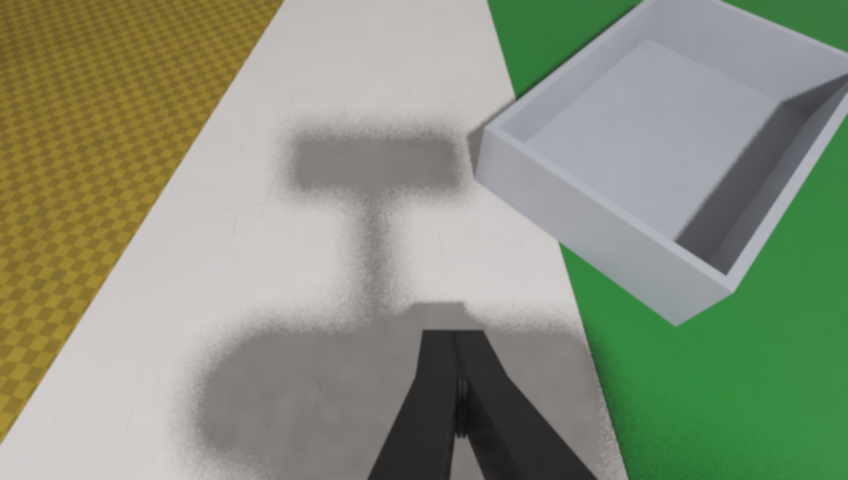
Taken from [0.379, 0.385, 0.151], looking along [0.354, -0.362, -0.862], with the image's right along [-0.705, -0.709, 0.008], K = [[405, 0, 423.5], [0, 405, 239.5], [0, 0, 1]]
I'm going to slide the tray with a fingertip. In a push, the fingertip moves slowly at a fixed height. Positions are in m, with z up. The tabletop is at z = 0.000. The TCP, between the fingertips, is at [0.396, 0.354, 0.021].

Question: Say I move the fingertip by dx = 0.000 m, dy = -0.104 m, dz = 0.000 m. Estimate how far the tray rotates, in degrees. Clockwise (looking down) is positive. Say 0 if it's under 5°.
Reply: 0

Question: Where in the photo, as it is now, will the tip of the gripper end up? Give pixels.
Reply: [623, 175]
